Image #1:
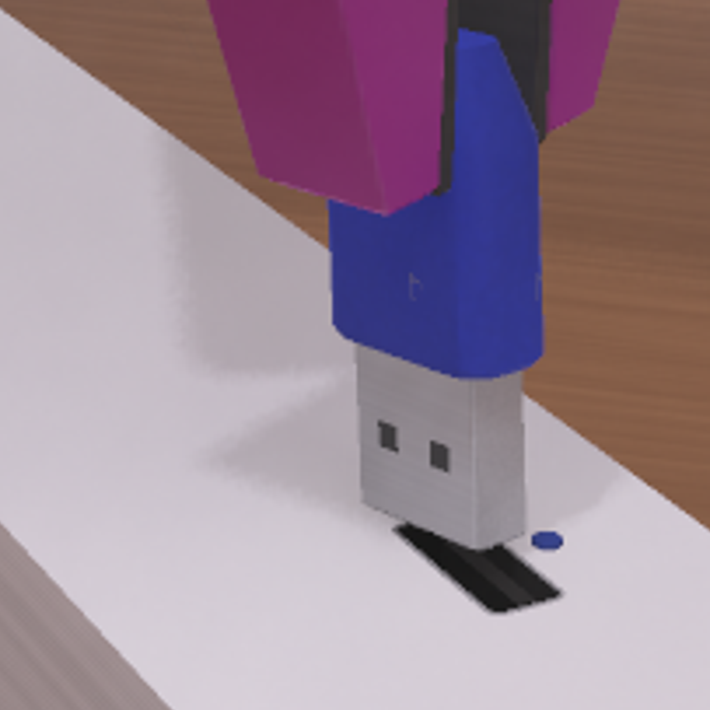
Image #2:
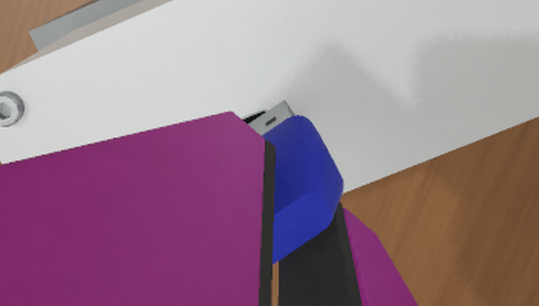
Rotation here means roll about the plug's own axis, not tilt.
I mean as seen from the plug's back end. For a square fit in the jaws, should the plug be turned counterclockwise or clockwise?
counterclockwise

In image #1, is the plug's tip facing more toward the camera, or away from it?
away

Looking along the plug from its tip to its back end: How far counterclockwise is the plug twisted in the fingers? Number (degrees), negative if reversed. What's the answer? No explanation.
15

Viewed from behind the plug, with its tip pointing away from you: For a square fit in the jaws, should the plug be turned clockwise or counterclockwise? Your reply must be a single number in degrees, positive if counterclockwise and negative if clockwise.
15

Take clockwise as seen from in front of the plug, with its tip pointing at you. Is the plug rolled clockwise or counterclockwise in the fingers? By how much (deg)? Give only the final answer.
counterclockwise, 15 degrees
